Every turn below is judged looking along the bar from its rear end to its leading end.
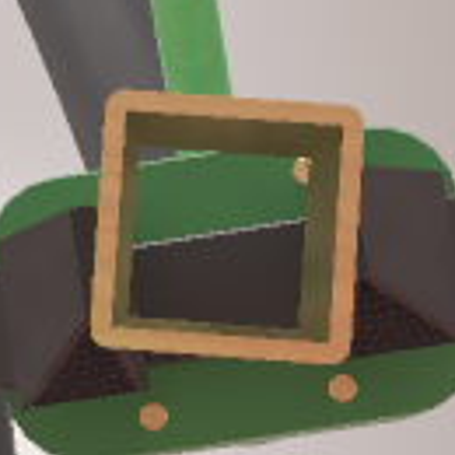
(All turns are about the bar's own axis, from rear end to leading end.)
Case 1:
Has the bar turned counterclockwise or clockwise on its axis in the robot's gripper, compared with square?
counterclockwise
